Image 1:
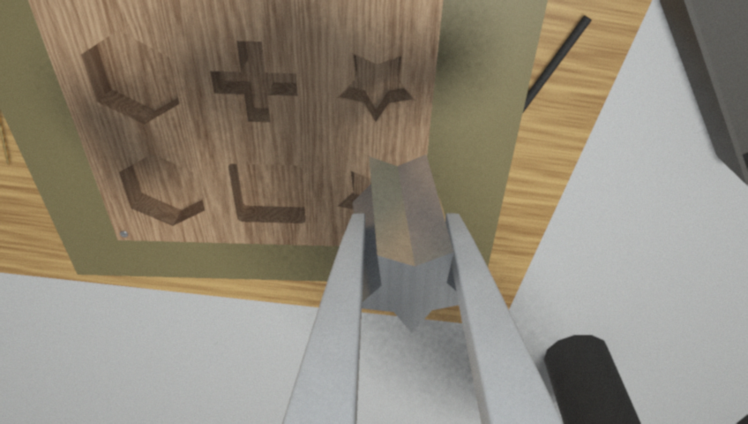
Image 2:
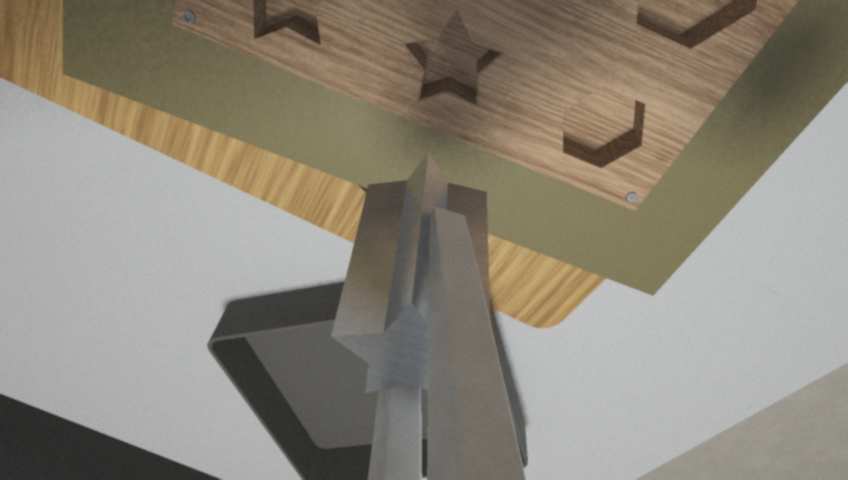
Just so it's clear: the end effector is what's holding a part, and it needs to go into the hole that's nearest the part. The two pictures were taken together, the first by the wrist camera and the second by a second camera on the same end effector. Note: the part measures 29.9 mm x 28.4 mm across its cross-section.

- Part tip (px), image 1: (396, 188)
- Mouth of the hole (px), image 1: (376, 87)
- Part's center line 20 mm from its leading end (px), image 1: (402, 224)
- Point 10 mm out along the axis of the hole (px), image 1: (376, 96)
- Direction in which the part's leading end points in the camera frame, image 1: [-0.05, -0.58, 0.82]
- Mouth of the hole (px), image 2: (451, 64)
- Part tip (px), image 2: (426, 203)
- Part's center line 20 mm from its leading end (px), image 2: (421, 256)
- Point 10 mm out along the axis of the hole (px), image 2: (450, 74)
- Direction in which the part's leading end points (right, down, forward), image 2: [0.07, -0.65, 0.75]
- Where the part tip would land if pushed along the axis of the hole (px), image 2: (442, 82)
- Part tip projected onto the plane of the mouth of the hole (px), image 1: (392, 88)
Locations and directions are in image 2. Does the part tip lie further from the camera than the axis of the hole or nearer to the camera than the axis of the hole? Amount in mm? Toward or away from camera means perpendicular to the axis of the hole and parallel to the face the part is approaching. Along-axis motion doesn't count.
7 mm further
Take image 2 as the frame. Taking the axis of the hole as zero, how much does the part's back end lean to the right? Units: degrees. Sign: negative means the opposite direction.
1
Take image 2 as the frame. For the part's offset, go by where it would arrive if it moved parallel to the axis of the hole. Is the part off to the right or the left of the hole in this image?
The left
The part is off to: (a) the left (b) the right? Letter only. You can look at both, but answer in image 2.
a
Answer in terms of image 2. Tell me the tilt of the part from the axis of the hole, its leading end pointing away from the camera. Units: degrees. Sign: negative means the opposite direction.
-4
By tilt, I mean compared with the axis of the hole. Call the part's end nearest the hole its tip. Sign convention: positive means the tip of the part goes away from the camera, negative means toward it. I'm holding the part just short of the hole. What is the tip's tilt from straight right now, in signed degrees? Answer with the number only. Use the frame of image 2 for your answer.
-4
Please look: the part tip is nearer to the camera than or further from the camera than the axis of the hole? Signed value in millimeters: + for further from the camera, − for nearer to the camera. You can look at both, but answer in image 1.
1
